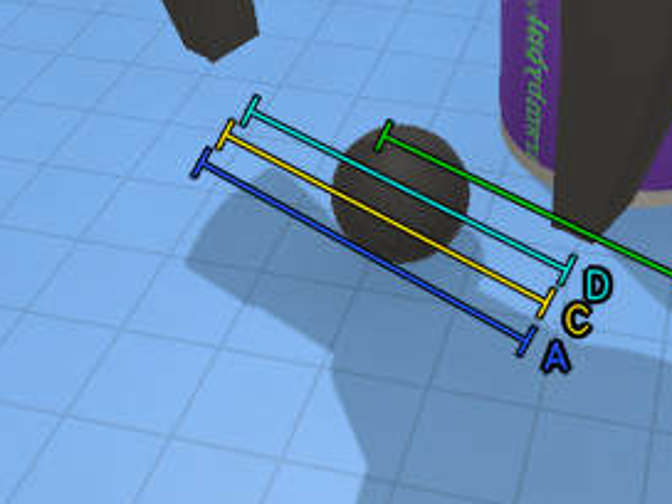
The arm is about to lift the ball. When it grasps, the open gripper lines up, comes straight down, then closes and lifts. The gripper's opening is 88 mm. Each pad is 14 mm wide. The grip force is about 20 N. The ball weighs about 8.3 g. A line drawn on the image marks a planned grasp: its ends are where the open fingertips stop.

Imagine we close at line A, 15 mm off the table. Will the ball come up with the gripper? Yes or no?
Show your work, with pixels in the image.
Open fingertips: (201, 162) and (526, 341)
Way in: clear.
The fingers overlap it by 10 mm from their tips.
They only catch its edge, so the first finger pushes it aside.
Answer: No
